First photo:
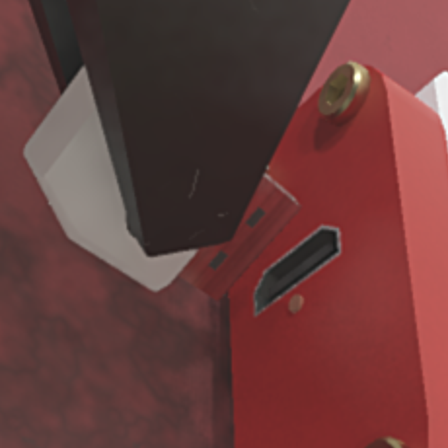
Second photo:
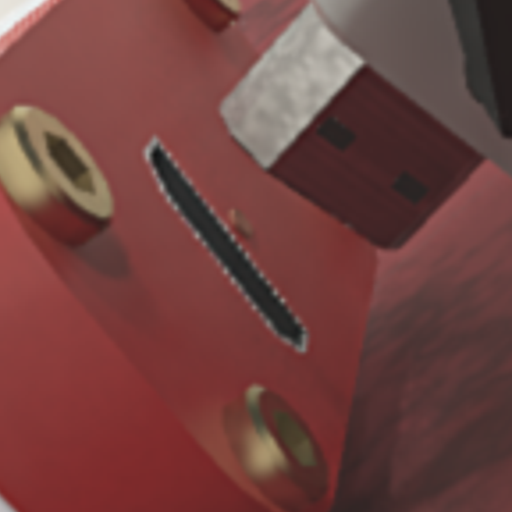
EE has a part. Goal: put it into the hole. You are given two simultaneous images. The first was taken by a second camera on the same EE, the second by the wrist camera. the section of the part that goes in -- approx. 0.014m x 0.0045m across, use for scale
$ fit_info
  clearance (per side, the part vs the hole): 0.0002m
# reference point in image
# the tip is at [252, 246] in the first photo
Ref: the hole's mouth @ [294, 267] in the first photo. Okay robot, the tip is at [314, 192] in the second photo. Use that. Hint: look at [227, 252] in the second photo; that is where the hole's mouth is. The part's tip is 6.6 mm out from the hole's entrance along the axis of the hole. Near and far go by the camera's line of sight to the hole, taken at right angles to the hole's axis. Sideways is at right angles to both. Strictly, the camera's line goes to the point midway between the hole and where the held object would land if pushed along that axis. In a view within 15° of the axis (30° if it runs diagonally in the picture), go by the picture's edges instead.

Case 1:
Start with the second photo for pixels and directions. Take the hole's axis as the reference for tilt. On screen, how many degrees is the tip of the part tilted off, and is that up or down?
12°, down

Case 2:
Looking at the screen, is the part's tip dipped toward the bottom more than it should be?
Yes

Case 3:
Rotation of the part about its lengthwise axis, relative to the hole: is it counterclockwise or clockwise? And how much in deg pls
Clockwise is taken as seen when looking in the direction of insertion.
27 degrees counterclockwise

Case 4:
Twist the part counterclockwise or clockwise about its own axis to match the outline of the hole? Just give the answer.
clockwise
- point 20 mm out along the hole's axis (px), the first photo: [156, 198]
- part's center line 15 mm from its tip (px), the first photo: [163, 179]
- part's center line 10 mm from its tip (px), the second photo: [429, 68]
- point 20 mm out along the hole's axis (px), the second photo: [501, 63]
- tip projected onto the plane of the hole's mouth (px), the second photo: [227, 252]
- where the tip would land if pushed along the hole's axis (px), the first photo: [294, 267]

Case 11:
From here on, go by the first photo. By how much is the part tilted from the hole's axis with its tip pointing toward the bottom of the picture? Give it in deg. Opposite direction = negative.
8

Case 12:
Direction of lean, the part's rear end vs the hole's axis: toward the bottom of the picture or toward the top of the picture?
up
